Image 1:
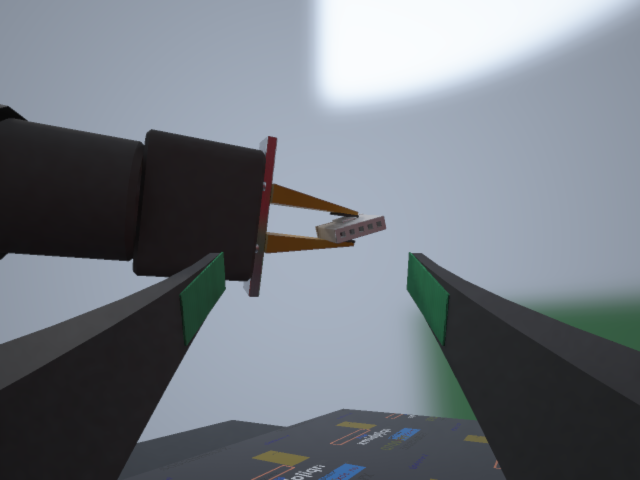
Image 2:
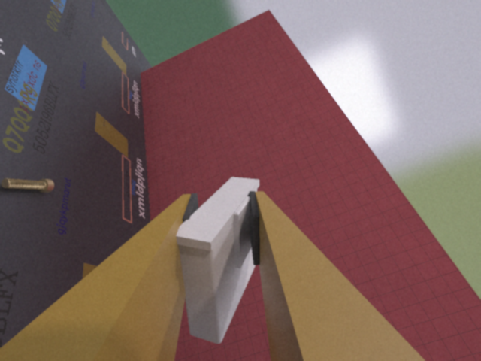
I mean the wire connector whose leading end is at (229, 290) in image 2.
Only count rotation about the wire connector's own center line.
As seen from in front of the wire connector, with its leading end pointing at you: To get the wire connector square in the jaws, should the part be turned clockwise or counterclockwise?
clockwise
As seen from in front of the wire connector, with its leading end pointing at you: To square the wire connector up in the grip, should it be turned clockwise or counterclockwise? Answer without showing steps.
clockwise
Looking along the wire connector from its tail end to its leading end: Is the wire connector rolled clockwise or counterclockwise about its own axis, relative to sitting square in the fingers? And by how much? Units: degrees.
20.9 deg clockwise
